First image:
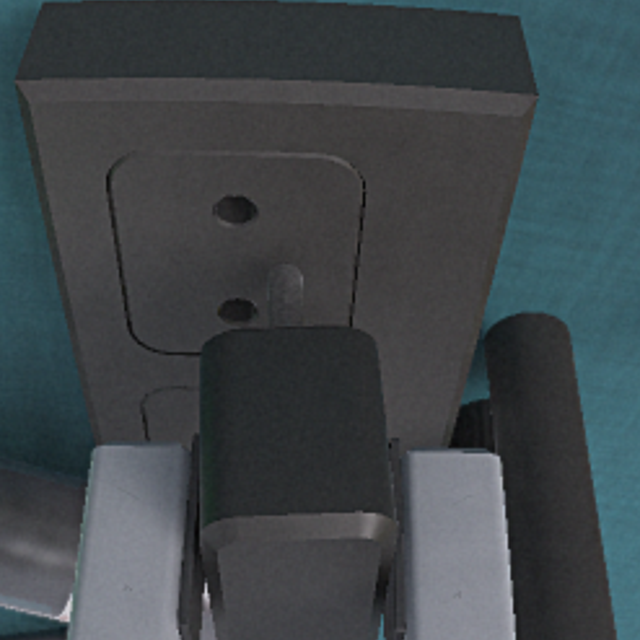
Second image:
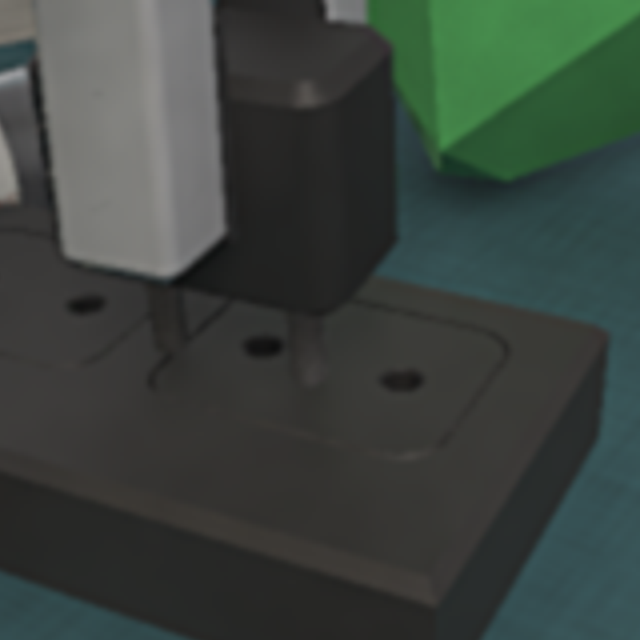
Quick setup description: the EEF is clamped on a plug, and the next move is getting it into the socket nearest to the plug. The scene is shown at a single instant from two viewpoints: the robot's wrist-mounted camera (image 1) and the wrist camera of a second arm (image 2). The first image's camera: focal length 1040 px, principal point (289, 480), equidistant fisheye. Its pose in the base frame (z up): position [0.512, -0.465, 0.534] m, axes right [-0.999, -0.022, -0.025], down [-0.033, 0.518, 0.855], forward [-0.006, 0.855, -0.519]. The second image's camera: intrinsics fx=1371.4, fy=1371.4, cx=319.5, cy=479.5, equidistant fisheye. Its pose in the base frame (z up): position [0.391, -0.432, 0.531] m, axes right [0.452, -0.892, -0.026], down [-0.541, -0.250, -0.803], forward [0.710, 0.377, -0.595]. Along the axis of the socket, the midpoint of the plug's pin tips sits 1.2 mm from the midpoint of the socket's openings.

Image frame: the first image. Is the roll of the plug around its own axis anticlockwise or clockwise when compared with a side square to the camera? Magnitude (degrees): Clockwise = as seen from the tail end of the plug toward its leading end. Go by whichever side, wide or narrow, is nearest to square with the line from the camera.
clockwise, 1 degree
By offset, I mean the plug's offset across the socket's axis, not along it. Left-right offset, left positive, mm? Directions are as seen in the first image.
-6.6 mm
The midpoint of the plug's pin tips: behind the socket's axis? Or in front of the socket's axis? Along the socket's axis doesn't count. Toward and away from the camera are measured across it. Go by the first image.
behind
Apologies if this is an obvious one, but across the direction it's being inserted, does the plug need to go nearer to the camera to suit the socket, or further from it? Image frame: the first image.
nearer
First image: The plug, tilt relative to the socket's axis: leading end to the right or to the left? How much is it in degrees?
left, 4 degrees
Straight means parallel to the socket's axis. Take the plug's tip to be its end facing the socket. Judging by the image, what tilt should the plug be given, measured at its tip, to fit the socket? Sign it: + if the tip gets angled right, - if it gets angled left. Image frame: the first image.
4°
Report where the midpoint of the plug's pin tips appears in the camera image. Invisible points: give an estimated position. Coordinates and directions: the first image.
(284, 320)
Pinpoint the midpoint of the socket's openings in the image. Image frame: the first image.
(237, 264)
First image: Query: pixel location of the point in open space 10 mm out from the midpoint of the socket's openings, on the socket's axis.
(232, 324)
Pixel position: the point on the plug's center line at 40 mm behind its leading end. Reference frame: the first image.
(297, 589)
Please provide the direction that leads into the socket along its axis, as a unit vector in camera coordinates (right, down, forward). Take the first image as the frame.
[0.03, -0.85, 0.52]
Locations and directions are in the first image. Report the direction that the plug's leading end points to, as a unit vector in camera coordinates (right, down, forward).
[-0.04, -0.85, 0.52]
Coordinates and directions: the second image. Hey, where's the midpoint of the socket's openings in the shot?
(331, 362)
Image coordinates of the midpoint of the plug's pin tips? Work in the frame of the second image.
(239, 362)
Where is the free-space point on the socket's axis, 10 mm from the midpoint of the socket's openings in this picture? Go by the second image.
(329, 291)
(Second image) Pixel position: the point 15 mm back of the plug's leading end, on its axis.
(227, 256)
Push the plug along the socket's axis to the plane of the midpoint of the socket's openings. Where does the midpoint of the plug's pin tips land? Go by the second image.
(239, 370)
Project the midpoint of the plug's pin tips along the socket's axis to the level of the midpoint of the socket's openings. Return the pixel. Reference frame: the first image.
(284, 313)
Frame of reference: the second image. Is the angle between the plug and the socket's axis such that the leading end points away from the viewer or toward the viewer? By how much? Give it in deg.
away, 3 degrees
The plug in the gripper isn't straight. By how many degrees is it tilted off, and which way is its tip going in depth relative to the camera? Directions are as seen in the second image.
3°, tip away from the camera
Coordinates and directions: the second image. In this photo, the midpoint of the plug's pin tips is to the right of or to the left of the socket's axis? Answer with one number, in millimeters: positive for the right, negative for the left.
-11.2
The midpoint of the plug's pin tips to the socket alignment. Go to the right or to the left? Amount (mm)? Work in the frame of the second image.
right, 11.2 mm
